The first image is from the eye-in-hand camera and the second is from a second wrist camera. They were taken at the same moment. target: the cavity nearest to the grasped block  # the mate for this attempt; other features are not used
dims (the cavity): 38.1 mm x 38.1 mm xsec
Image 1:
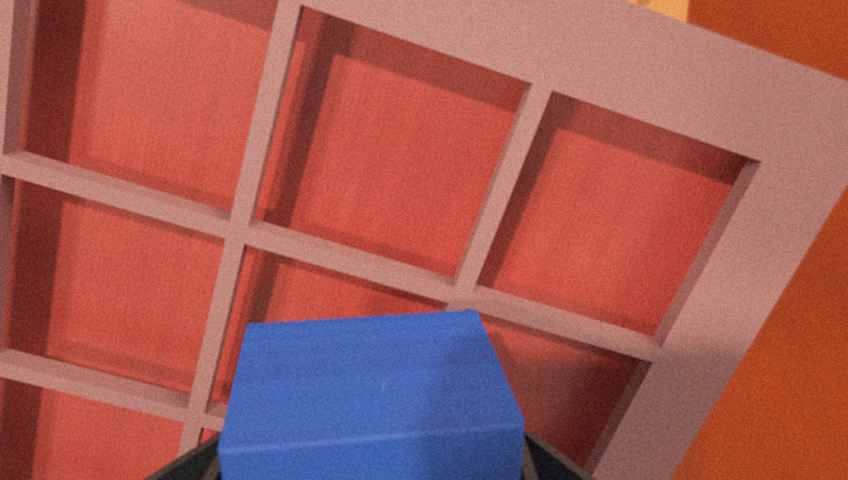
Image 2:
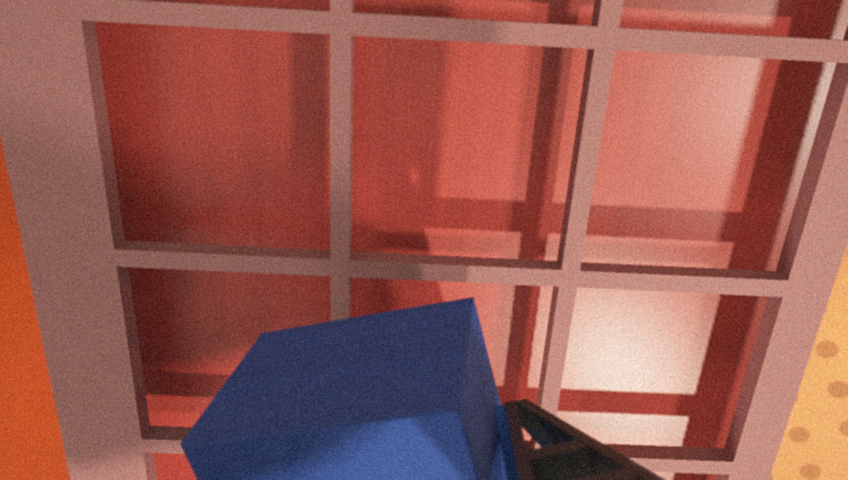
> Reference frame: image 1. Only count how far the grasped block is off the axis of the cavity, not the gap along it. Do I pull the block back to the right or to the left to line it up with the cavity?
left
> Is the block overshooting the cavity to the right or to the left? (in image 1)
right
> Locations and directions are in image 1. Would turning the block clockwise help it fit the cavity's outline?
Yes.
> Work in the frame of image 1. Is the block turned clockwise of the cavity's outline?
No.
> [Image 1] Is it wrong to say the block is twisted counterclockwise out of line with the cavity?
No
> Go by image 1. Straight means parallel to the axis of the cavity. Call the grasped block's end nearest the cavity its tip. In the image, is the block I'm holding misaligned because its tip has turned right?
No
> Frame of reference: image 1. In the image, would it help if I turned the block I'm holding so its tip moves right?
Yes
